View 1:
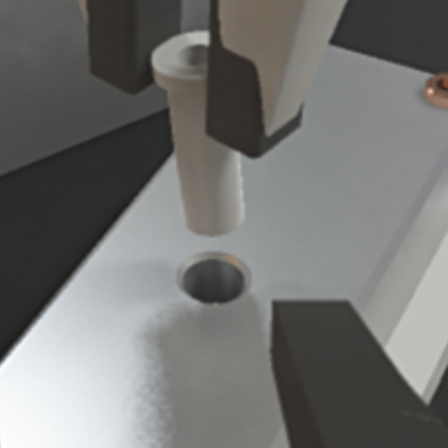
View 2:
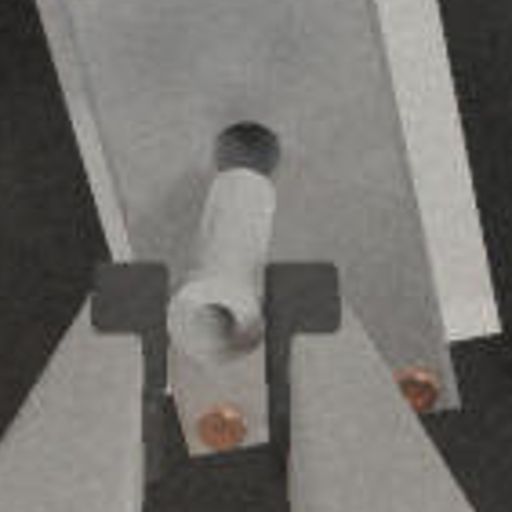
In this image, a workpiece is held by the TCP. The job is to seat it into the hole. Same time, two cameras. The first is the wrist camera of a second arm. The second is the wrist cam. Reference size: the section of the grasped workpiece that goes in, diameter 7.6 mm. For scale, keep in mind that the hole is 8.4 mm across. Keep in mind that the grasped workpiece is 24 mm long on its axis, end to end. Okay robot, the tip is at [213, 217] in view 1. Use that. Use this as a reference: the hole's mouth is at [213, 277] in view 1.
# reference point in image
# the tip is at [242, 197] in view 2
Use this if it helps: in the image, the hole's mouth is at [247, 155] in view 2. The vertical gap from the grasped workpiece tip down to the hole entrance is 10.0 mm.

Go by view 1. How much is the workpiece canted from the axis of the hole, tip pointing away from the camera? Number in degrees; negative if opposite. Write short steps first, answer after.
If it were straight, the workpiece would be seen about 47° from end-on
It's seen about 52° from end-on
Its tail end leans 52 - 47 = 5° away from the camera, so its tip points towards the camera
Final answer: -5

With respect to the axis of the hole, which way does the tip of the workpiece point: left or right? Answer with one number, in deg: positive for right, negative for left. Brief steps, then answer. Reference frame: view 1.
Tip at [213, 217]
20 mm back along its center line: [199, 82]
If it were straight, that would be at [219, 89]
The difference has a component of 20.0 px left
At about 8.74 px/mm, that's 20.0 / 8.74 = 2.3 mm
Its tail end leans asin(2.3 / 20) = 7° that way, so its tip points right
Final answer: 7
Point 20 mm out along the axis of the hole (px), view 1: [219, 160]
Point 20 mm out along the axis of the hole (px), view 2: [250, 248]
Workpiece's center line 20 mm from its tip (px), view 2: [219, 300]
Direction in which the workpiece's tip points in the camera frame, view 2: [0.13, -0.40, 0.91]
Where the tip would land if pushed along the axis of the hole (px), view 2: [241, 153]
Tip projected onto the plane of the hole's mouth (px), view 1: [211, 273]
